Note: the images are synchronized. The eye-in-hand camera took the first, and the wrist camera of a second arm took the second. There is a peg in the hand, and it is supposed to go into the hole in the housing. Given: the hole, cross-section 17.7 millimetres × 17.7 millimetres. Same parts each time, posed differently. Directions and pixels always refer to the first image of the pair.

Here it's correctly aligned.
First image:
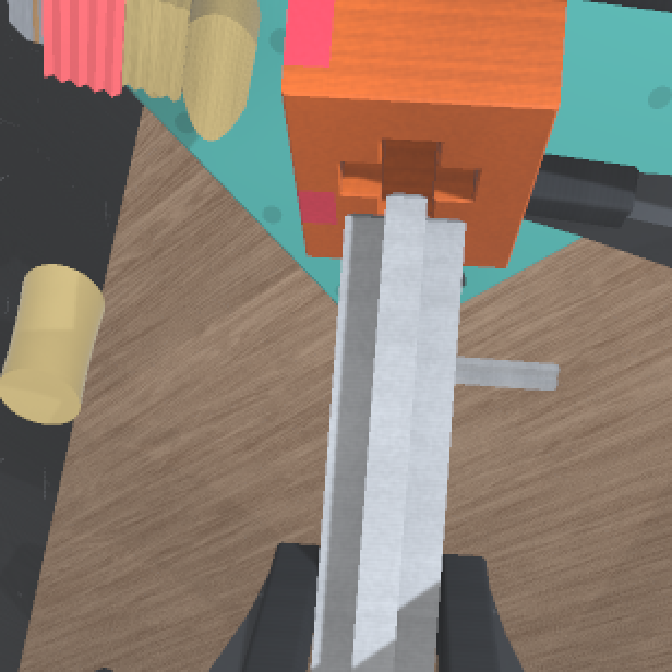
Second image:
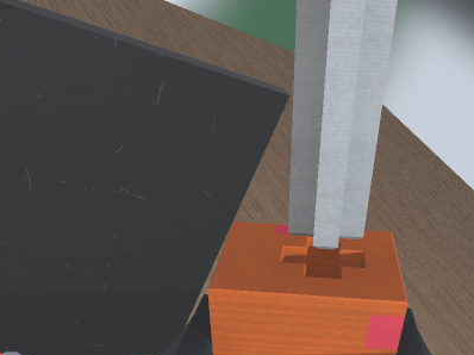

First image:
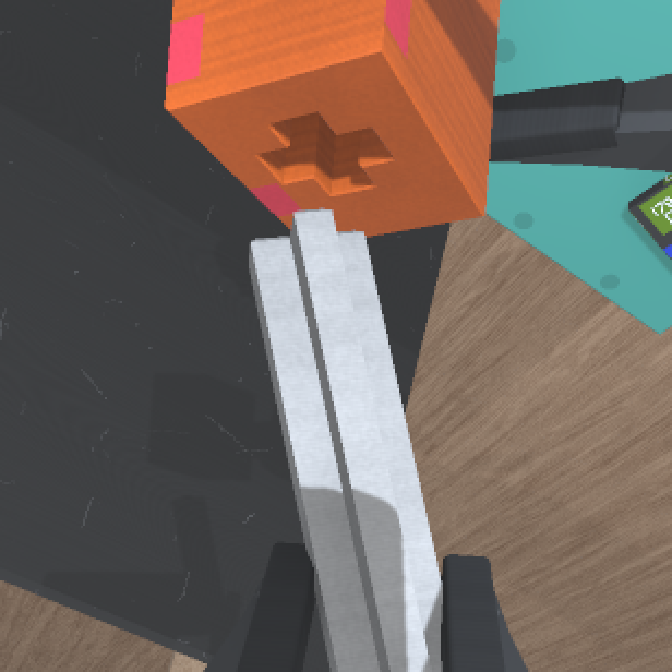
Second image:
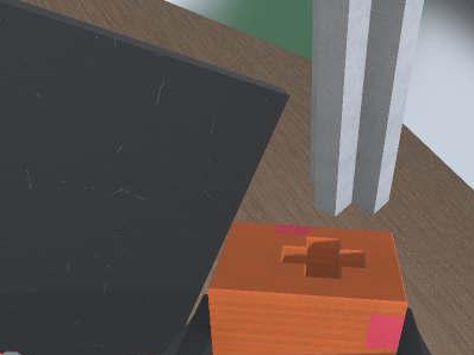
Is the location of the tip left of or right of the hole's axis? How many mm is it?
2 mm left
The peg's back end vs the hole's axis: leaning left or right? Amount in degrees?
15.2° right
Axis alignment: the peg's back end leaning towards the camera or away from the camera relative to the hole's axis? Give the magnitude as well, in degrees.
6.6° towards
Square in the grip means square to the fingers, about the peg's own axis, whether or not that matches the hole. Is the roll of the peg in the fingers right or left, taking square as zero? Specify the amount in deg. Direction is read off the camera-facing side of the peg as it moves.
10.8° right
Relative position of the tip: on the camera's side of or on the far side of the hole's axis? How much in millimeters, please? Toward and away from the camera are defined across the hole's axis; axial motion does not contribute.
3 mm to the camera's side
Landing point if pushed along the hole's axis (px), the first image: (312, 141)

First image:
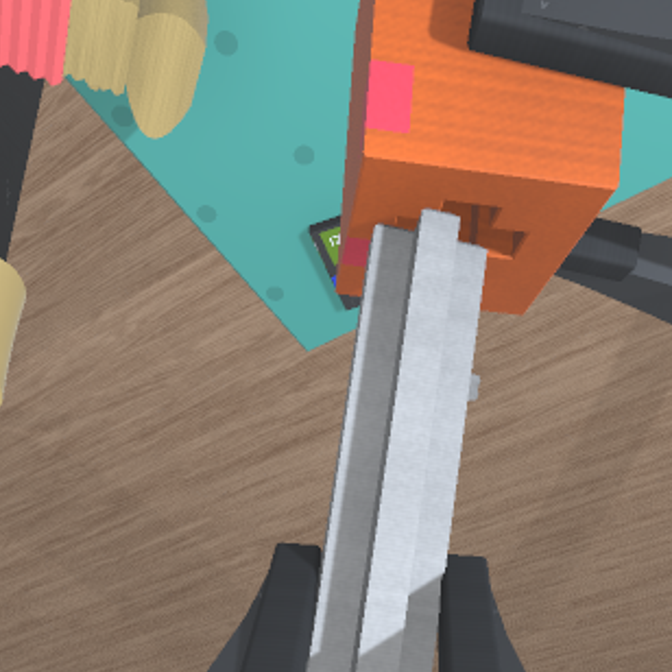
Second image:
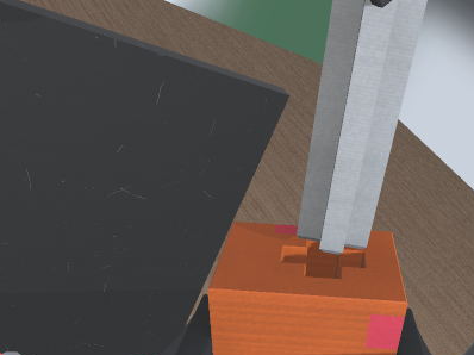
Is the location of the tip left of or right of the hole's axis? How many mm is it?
4 mm left
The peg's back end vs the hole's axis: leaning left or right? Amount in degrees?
3.6° left
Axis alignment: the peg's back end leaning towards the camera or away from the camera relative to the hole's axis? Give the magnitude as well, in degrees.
6.3° towards
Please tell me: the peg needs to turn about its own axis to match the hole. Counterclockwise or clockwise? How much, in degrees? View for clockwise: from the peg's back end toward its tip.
1.8° counterclockwise
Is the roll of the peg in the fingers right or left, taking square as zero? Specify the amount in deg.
9.4° right
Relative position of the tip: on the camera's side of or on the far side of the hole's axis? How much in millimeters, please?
2 mm to the camera's side
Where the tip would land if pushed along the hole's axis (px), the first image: (429, 229)

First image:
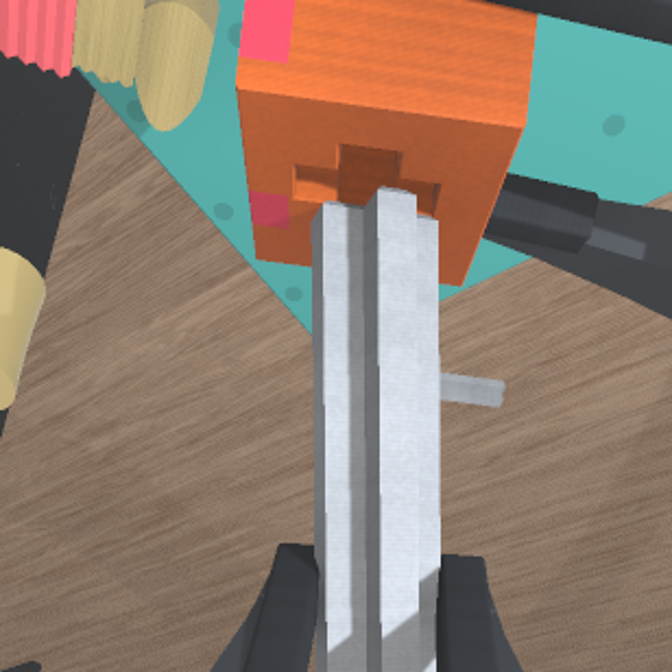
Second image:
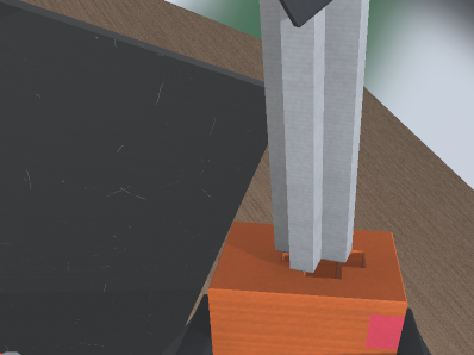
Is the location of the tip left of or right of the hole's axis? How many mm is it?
1 mm right
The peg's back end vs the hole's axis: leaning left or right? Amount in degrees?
7.0° right
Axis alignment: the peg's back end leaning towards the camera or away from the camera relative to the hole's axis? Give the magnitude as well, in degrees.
3.6° away
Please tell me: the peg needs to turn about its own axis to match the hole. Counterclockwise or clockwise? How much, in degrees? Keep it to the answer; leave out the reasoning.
16.0° counterclockwise
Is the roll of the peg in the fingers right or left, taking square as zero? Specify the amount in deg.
20.3° right
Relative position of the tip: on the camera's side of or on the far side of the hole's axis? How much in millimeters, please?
2 mm to the far side
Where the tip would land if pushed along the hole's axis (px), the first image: (375, 203)

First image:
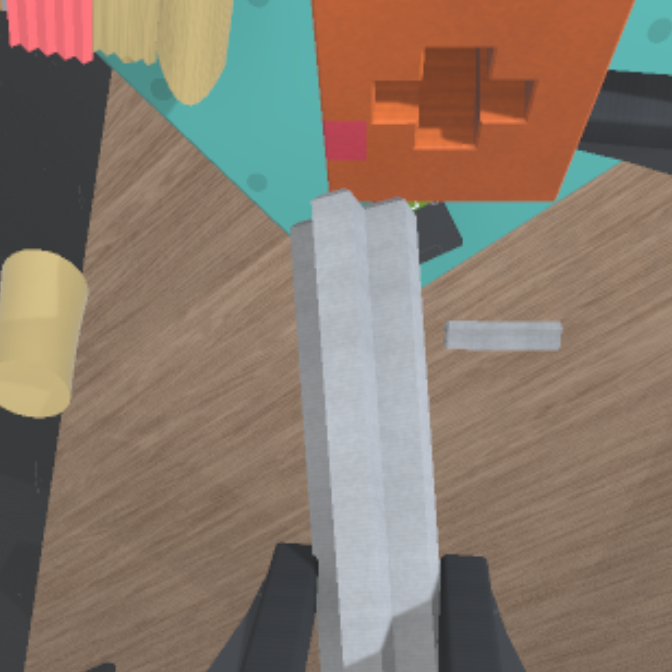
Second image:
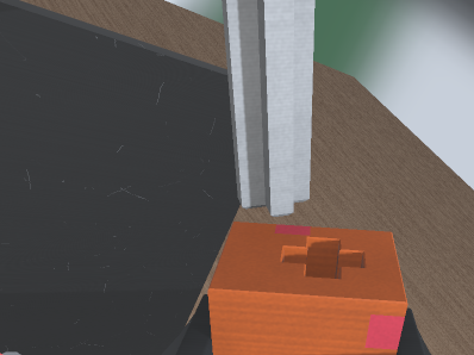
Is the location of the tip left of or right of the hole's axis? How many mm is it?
12 mm left
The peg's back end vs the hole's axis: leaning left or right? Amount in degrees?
4.6° right
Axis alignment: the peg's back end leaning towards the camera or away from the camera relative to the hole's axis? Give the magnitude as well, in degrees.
2.1° away
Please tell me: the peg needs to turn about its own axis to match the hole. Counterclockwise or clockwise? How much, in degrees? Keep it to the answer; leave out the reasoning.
19.2° clockwise
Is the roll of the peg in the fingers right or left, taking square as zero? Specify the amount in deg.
18.9° left
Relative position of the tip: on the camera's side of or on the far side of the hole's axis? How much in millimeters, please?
12 mm to the far side
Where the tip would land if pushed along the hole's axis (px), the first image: (352, 162)

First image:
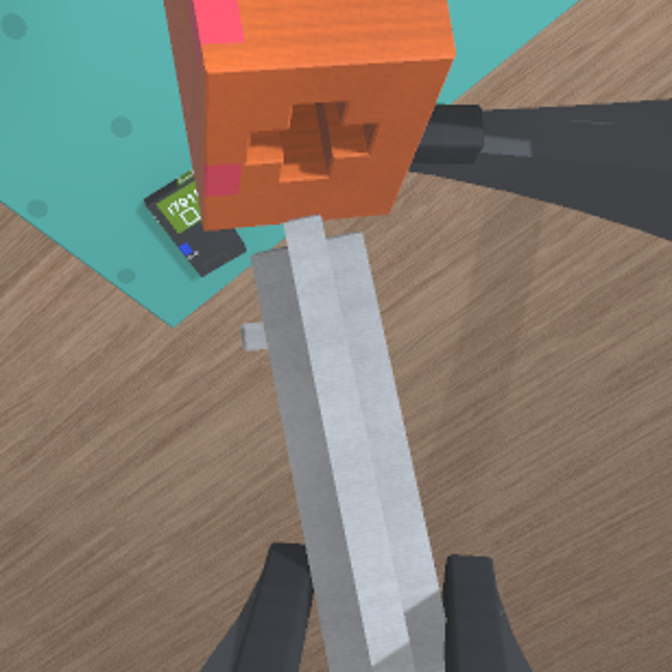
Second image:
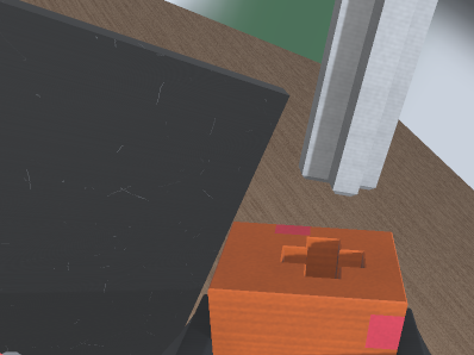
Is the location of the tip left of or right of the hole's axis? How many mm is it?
3 mm left
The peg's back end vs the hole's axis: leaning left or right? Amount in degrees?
1.6° right
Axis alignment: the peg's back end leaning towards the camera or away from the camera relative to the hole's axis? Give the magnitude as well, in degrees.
9.9° towards
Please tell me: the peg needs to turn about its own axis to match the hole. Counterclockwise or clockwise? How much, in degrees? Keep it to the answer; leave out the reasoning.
11.2° clockwise
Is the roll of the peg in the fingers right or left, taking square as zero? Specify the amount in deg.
2.3° left
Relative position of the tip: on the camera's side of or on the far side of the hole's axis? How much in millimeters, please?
2 mm to the camera's side
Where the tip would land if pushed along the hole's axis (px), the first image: (287, 140)
